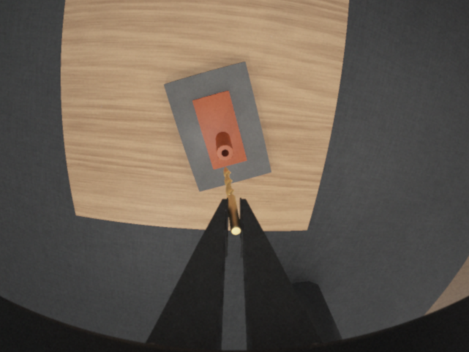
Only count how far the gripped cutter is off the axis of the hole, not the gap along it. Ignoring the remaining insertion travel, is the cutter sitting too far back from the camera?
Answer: Yes.
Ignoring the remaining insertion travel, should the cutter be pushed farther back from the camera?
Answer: No.
